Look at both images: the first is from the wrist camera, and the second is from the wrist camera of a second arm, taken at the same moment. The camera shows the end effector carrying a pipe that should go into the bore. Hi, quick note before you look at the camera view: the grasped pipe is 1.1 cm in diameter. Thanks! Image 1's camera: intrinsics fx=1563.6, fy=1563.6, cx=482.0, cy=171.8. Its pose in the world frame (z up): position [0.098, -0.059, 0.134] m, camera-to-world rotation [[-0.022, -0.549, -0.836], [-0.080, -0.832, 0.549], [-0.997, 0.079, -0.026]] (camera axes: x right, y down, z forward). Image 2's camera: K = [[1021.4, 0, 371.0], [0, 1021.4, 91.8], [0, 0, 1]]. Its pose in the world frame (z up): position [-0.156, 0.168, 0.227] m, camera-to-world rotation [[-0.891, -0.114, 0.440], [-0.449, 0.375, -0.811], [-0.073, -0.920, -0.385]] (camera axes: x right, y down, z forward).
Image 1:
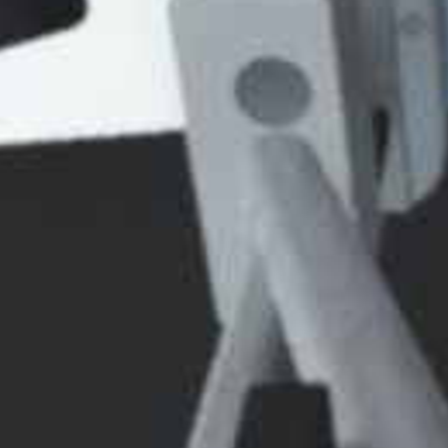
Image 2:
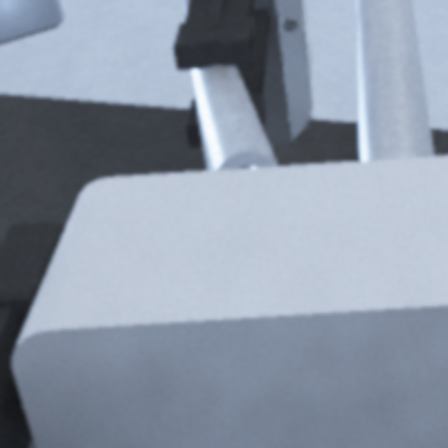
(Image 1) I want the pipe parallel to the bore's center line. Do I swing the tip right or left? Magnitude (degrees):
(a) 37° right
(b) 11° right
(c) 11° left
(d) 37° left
b

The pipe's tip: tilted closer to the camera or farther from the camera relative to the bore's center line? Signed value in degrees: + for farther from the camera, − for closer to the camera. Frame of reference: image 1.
17
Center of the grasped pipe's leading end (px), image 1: (278, 171)
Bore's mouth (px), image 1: (273, 93)
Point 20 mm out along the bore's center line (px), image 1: (251, 160)
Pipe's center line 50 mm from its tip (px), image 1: (336, 309)
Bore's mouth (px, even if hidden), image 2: (225, 258)
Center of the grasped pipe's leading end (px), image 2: (247, 187)
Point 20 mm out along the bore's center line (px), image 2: (240, 175)
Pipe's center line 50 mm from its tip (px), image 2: (227, 119)
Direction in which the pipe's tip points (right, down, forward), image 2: [0.19, 0.18, -0.96]
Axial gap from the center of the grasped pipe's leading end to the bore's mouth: 22.9 mm
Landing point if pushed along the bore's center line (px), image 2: (231, 283)
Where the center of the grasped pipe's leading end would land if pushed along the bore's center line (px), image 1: (301, 93)
